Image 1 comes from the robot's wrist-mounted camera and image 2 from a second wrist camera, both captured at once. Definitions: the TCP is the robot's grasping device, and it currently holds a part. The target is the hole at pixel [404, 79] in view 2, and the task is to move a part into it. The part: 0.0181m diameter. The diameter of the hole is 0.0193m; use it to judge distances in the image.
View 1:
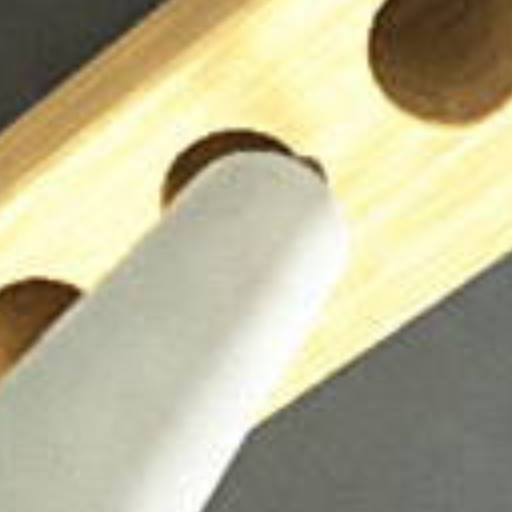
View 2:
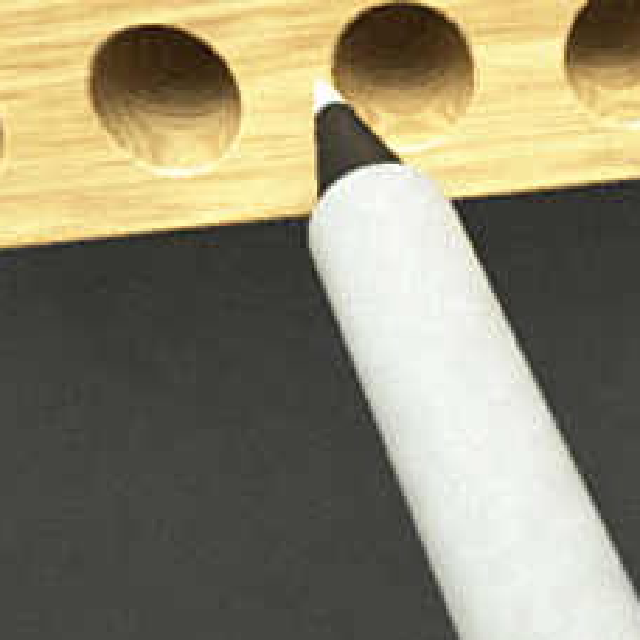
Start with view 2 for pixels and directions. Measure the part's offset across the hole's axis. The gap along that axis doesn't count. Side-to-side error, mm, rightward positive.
-11 mm

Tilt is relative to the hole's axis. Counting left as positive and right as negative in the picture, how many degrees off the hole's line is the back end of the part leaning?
-12°

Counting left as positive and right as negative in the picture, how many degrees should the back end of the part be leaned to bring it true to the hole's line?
12°

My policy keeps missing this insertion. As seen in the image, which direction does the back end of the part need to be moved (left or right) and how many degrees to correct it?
Left, 12 degrees

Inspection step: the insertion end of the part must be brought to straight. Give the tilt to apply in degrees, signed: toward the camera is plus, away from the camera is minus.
-9°
